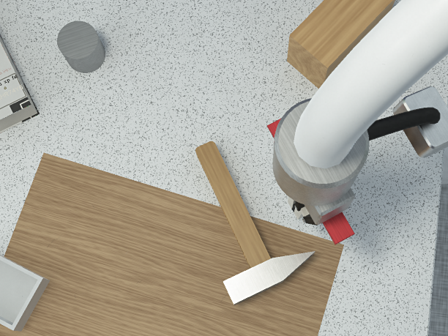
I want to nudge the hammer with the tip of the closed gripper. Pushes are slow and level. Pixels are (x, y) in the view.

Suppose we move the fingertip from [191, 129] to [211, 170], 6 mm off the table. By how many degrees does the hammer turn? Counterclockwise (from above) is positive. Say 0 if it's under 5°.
0
